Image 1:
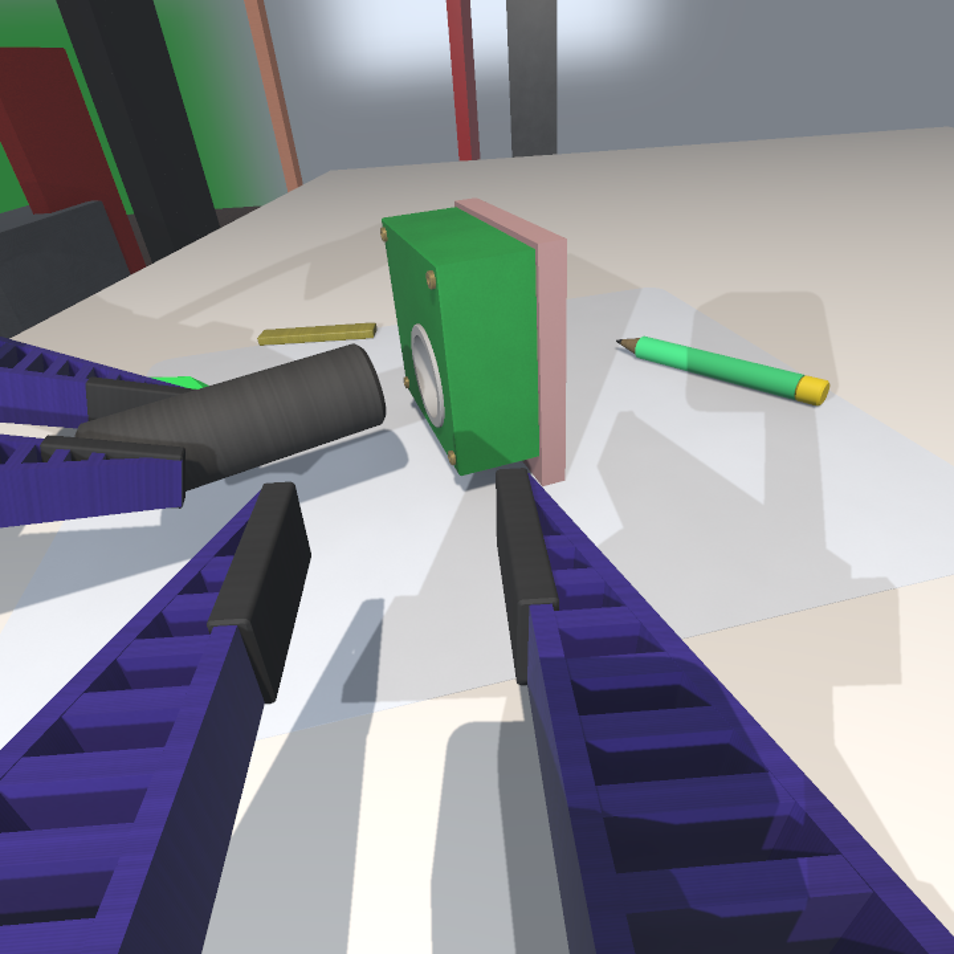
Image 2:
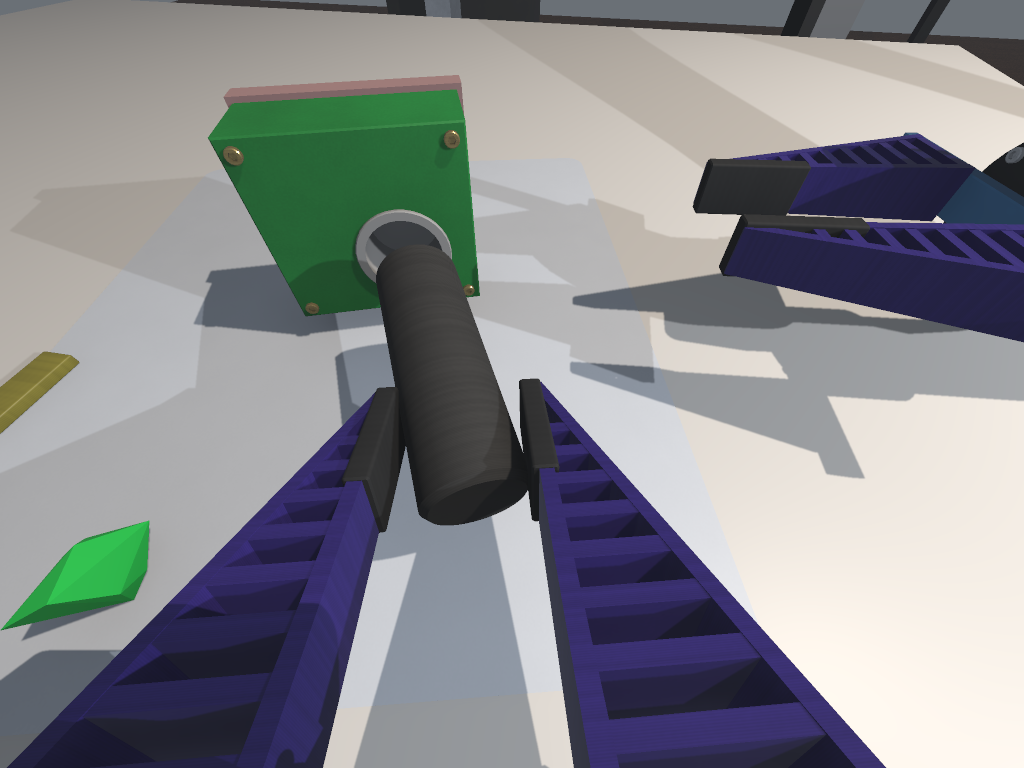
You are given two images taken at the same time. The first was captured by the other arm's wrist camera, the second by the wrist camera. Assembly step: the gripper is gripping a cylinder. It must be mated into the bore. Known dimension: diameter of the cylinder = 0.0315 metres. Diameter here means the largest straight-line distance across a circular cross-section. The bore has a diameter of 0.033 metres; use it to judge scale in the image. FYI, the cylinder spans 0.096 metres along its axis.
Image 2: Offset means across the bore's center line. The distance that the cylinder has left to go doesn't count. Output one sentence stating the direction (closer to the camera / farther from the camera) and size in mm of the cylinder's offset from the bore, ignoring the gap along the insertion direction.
The cylinder is 5.4 mm closer to the camera.

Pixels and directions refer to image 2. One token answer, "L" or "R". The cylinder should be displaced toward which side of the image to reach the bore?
L

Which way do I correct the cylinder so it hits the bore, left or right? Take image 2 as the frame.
left

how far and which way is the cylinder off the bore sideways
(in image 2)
4.4 mm right

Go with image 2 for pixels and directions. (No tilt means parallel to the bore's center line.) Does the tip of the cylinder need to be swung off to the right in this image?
Yes.
